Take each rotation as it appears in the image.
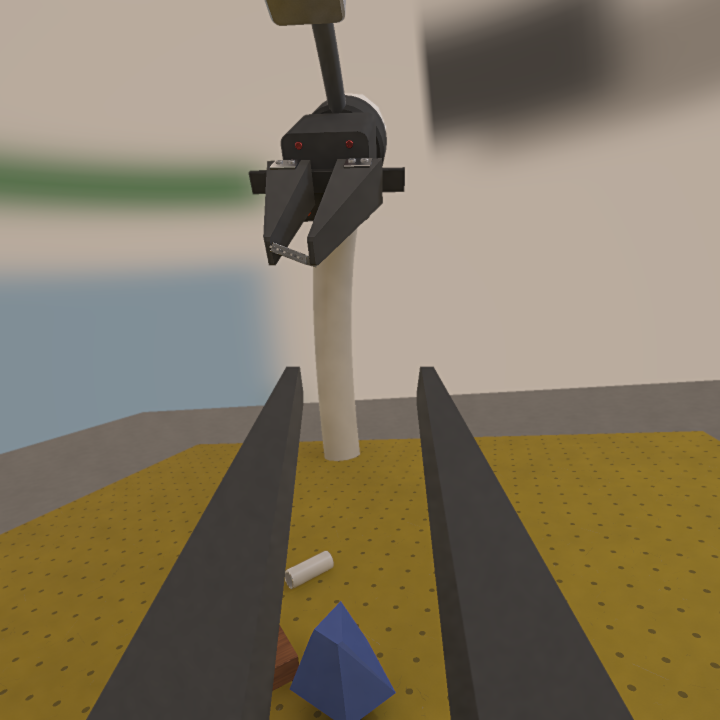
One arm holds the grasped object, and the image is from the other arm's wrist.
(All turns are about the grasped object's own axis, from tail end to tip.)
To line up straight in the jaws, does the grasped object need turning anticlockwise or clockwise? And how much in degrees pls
anticlockwise, 20°
